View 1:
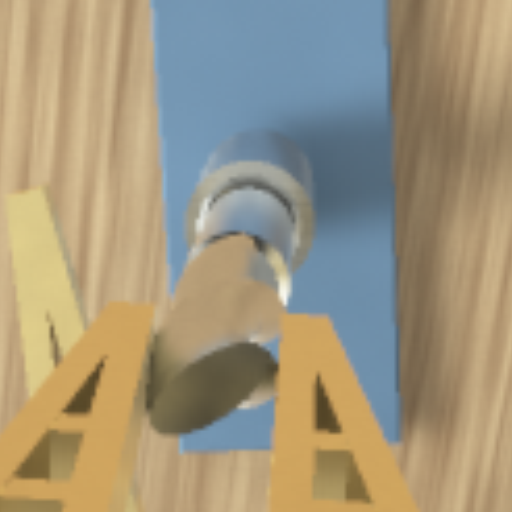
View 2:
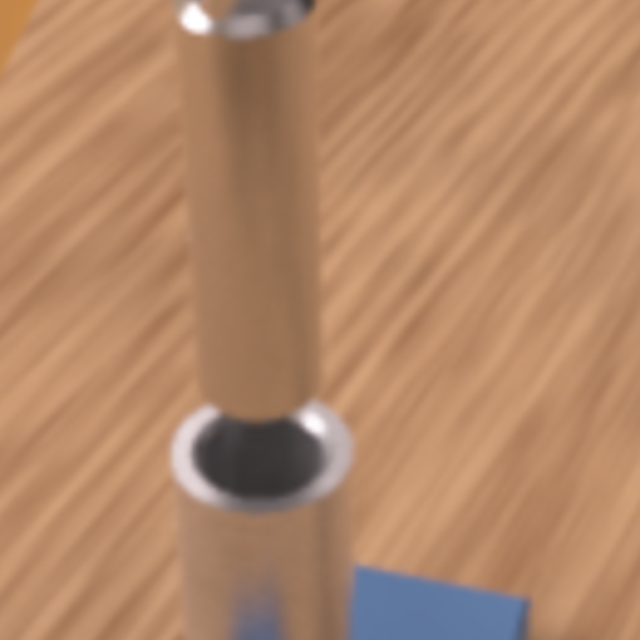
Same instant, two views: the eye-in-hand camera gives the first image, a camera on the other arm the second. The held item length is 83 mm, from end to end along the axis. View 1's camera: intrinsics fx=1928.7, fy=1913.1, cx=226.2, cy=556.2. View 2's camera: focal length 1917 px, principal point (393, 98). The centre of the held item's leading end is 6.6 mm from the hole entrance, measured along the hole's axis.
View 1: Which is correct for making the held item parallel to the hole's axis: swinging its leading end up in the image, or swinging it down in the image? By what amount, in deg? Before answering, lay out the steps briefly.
Leading end at (248, 233)
50 mm back along its center line: (228, 310)
If it were straight, that would be at (232, 311)
The difference has a component of 0.5 px up in the image
At about 11.02 px/mm, that's 0.5 / 11.02 = 0.0 mm
Its back end leans asin(0.0 / 50) = 0° that way
Answer: 0 deg
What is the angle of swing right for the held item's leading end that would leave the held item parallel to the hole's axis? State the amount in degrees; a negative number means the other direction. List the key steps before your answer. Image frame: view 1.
Leading end at (248, 233)
50 mm back along its center line: (228, 310)
If it were straight, that would be at (232, 311)
The difference has a component of 3.9 px left
At about 11.19 px/mm, that's 3.9 / 11.19 = 0.3 mm
Its back end leans asin(0.3 / 50) = 0° that way
Answer: 0
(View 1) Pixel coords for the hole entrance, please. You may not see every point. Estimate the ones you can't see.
(249, 226)
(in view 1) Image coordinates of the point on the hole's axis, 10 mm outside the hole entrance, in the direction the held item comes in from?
(247, 238)
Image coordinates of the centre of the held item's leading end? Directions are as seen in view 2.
(261, 388)
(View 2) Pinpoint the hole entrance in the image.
(262, 450)
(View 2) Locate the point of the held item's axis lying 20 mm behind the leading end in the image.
(252, 186)
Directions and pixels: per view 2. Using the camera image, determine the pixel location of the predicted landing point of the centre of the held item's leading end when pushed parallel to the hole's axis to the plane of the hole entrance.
(263, 449)
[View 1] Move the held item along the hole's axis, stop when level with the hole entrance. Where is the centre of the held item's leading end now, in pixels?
(249, 225)
